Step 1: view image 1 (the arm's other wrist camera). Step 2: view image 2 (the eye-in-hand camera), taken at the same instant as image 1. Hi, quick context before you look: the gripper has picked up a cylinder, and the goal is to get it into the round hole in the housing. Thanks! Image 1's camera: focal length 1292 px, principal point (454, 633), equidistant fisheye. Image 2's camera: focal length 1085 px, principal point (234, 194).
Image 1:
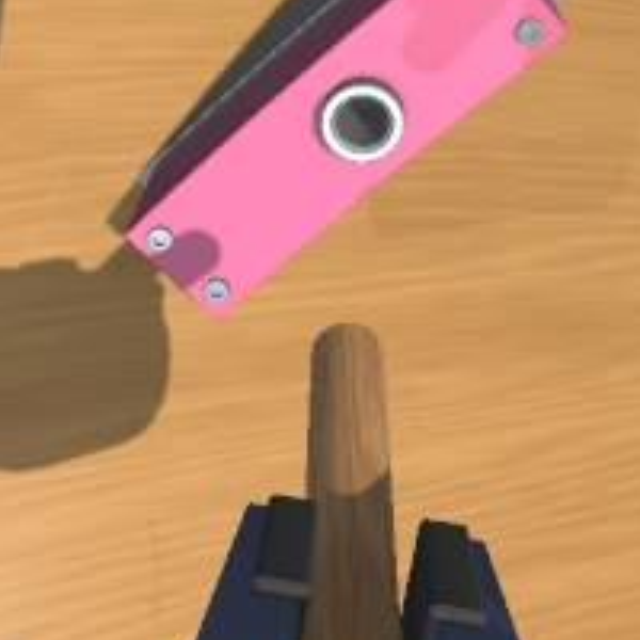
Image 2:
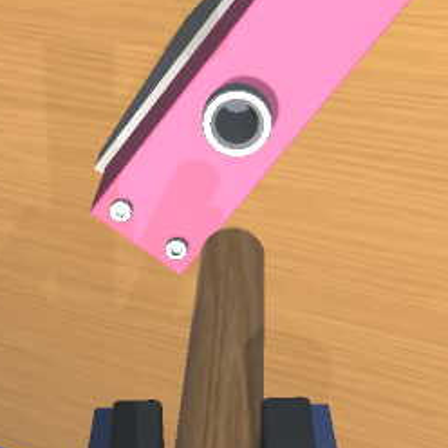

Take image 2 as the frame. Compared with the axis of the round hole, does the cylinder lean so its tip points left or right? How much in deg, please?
1° right
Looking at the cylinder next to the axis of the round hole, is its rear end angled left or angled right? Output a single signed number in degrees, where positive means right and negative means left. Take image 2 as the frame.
-1
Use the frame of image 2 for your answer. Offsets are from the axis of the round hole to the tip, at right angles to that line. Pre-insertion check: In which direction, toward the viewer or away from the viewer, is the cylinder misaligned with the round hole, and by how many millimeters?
Toward the viewer, 4.7 mm
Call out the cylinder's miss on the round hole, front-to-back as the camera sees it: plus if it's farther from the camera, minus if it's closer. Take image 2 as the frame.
-4.7 mm
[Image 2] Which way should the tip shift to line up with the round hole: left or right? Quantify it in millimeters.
0.4 mm right
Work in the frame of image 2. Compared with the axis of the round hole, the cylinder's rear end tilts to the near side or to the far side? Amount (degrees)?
2° to the far side
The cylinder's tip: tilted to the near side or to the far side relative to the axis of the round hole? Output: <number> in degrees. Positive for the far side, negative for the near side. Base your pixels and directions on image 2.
-2
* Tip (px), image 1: (347, 355)
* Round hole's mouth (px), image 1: (362, 124)
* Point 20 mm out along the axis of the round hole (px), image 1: (360, 160)
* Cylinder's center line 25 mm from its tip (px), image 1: (348, 451)
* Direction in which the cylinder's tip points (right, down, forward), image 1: [-0.07, -0.64, 0.77]
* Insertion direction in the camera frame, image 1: [-0.04, -0.66, 0.75]
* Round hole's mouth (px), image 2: (237, 124)
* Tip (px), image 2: (232, 257)
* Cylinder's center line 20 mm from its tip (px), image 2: (228, 322)
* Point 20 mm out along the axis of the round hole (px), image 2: (236, 152)
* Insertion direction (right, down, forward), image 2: [0.01, -0.36, 0.93]
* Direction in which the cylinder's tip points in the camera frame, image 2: [0.03, -0.39, 0.92]
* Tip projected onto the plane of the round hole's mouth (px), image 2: (235, 104)
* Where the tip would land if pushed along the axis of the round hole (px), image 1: (359, 147)
